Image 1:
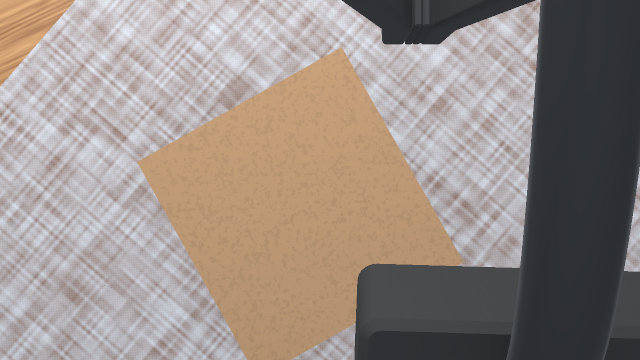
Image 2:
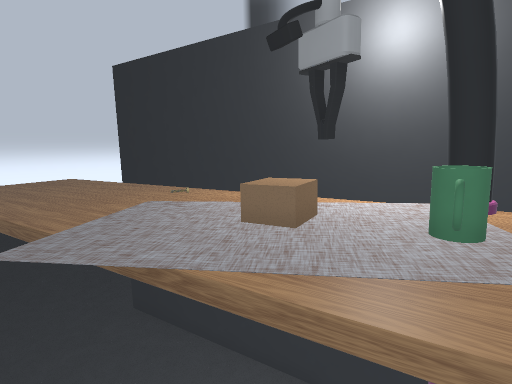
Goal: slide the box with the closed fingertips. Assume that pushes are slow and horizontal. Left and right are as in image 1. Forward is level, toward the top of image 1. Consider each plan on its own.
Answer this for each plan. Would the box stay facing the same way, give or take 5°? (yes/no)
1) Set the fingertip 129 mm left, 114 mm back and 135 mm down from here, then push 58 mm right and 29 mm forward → yes
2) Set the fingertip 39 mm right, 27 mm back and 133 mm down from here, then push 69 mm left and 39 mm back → yes
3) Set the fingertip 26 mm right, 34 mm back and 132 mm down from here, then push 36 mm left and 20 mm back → yes
